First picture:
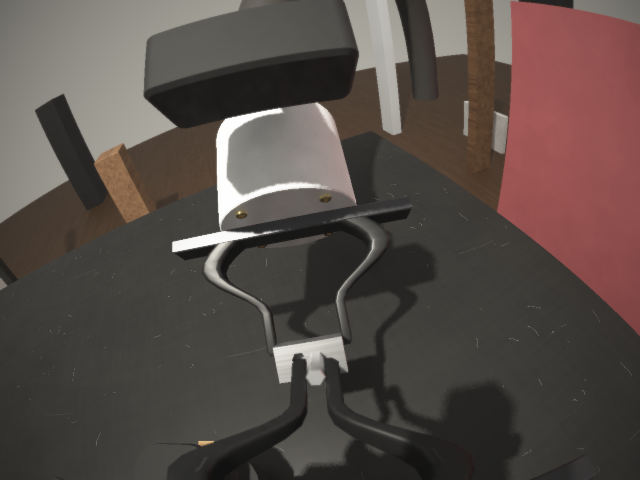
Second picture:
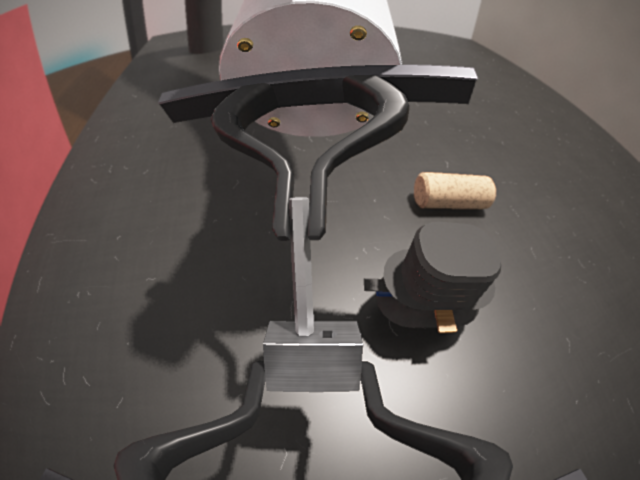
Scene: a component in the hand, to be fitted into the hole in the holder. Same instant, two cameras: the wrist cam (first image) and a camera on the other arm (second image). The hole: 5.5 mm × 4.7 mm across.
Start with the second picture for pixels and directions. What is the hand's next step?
Swing the component's back end 2° to the right, pivoting on its leading end. Roll it 8° anticlockwise, as seen from its back end. Move the component 6.4 mm to the right. Then push it straight in.
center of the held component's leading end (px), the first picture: (315, 357)
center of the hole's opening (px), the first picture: (299, 359)
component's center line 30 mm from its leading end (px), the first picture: (315, 372)
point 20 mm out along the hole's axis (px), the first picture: (293, 369)
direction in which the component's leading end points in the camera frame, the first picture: [-0.01, 0.22, 0.98]
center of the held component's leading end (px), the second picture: (304, 332)
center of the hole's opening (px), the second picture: (327, 334)
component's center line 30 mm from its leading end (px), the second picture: (299, 225)
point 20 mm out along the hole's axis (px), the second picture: (329, 265)
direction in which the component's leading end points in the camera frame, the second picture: [0.03, 0.98, 0.19]
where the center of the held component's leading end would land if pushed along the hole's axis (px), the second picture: (304, 333)
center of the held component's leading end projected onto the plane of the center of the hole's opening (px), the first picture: (315, 357)
